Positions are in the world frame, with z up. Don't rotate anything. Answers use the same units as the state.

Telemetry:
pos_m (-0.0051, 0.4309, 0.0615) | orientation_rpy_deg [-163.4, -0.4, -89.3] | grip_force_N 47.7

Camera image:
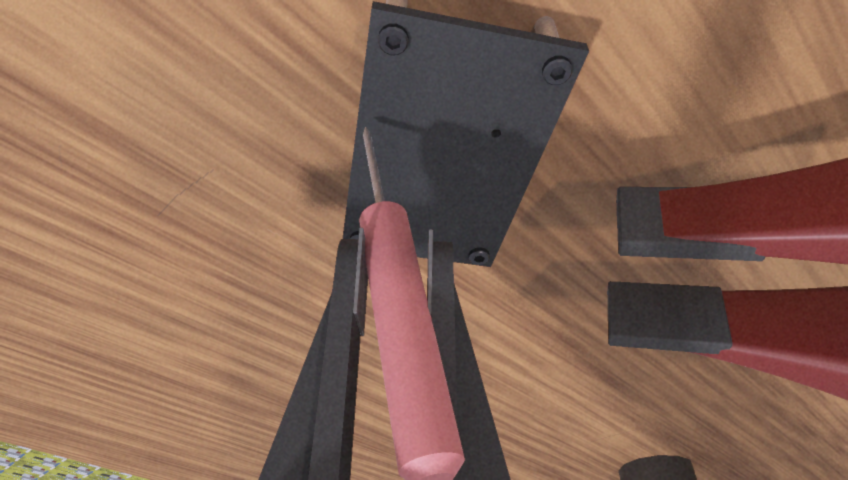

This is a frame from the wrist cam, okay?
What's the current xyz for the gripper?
(-0.0051, 0.4309, 0.0615)
